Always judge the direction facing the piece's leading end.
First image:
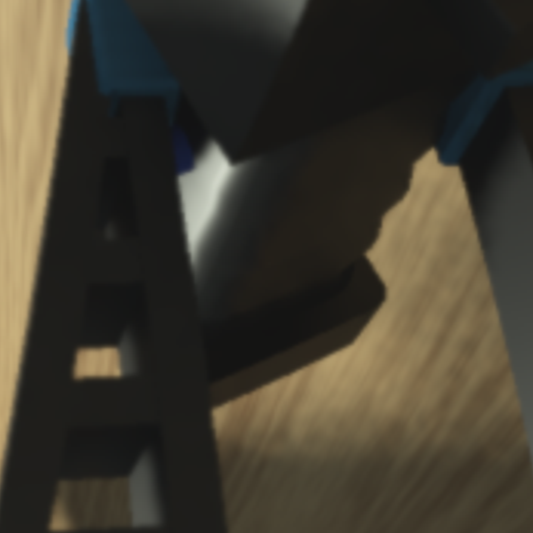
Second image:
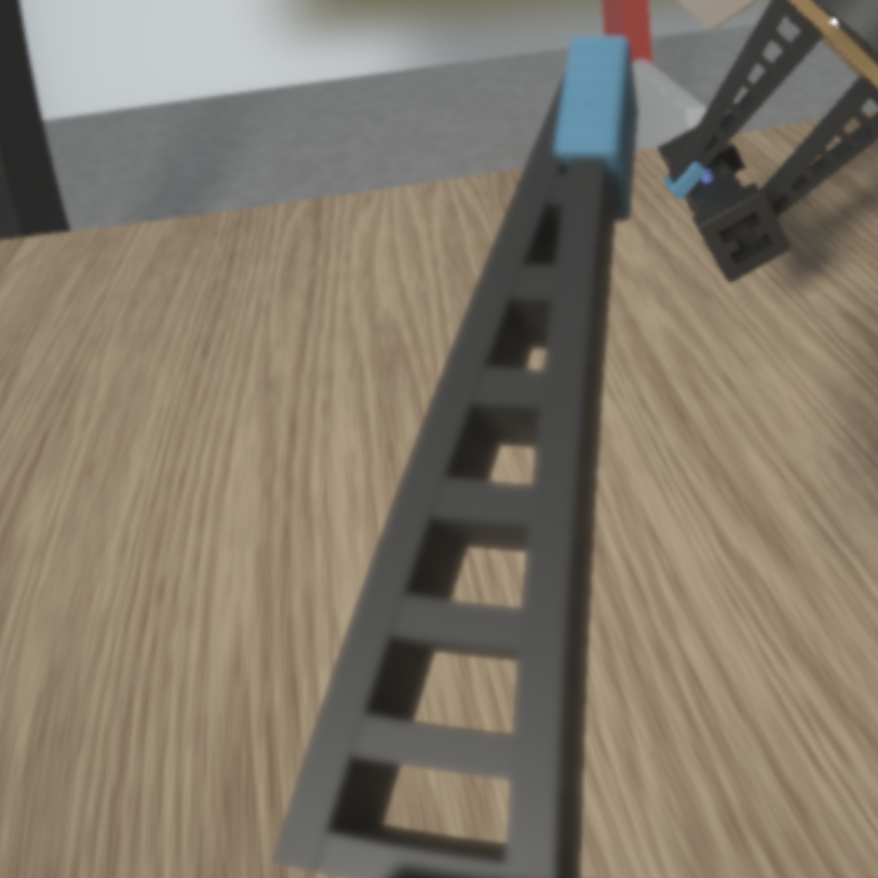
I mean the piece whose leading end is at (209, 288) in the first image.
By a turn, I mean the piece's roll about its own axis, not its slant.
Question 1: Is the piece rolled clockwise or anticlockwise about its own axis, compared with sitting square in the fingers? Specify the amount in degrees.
Clockwise, 21°
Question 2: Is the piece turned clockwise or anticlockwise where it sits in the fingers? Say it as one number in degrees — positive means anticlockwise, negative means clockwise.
-21
